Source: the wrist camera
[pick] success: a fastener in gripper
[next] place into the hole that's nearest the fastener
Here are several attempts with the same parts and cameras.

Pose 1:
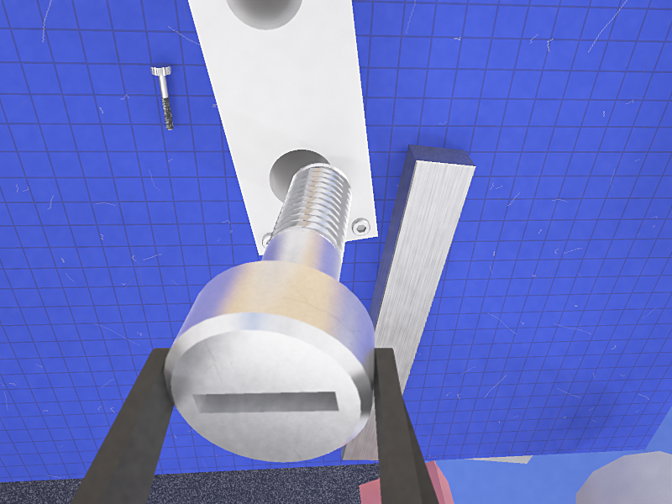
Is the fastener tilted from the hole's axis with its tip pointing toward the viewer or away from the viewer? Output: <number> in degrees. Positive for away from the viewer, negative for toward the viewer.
2.4
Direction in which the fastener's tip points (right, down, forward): [0.10, -0.54, 0.83]

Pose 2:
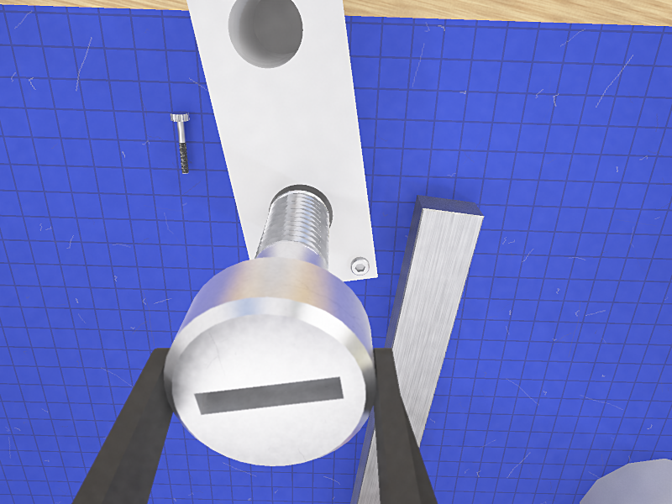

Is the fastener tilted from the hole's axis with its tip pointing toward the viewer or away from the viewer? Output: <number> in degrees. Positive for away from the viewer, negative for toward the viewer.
0.1
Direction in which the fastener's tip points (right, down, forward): [0.00, -0.43, 0.90]

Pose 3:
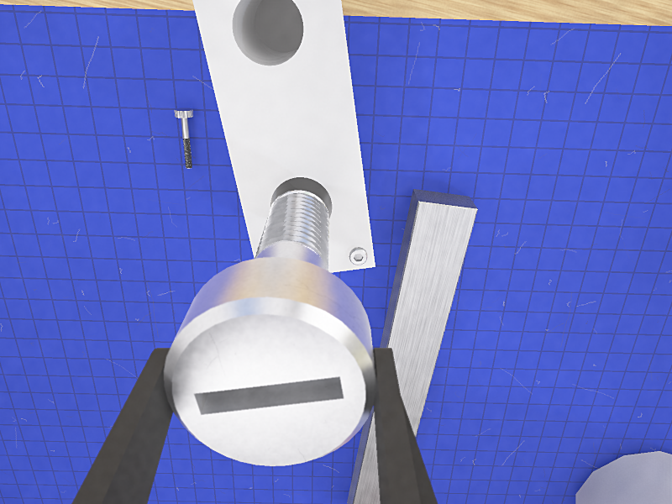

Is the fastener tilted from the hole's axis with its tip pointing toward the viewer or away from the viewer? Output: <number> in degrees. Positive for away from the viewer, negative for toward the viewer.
0.0
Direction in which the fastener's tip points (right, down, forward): [0.00, -0.43, 0.90]

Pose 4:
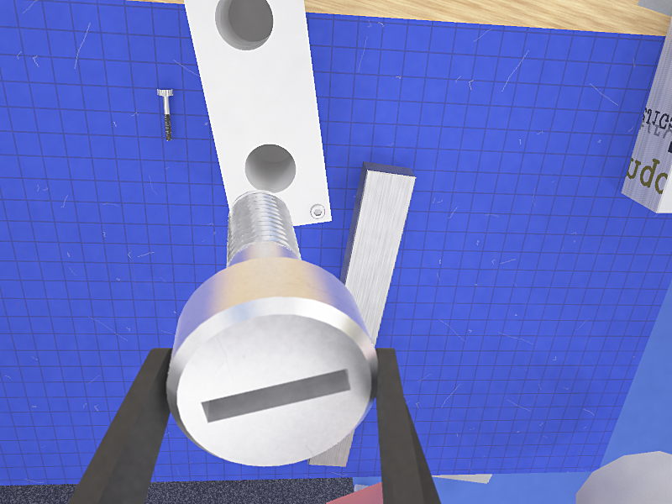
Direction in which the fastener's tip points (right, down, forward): [-0.17, -0.43, 0.89]

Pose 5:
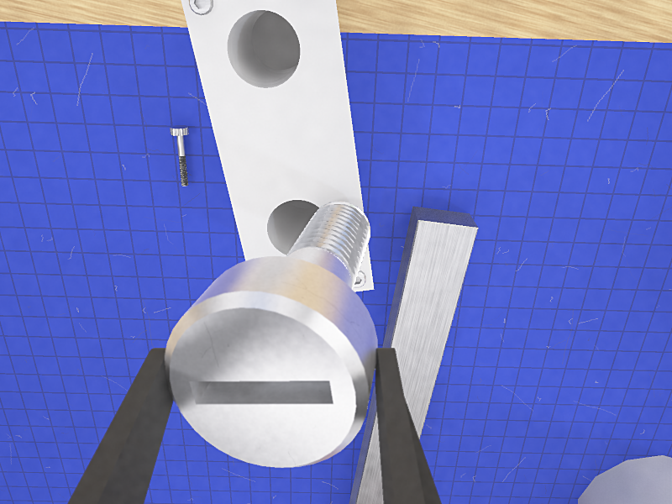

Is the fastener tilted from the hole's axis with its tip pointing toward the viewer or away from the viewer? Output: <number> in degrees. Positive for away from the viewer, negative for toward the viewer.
1.9
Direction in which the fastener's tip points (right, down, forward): [0.18, -0.38, 0.91]

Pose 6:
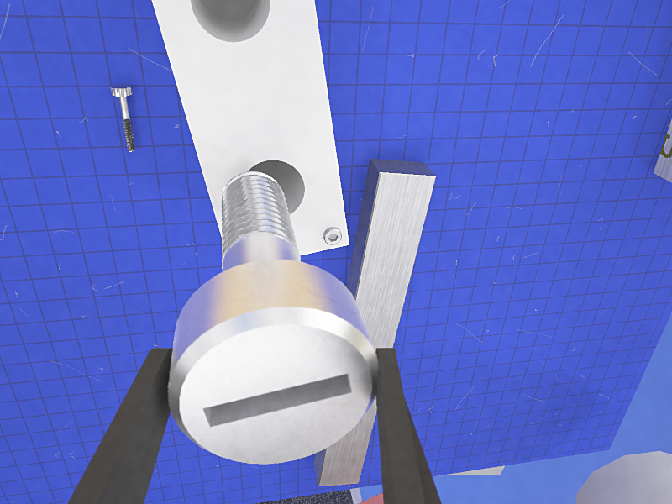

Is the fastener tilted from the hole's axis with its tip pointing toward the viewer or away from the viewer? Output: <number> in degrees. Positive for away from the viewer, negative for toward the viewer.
-0.1
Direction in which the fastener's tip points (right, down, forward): [-0.19, -0.51, 0.84]
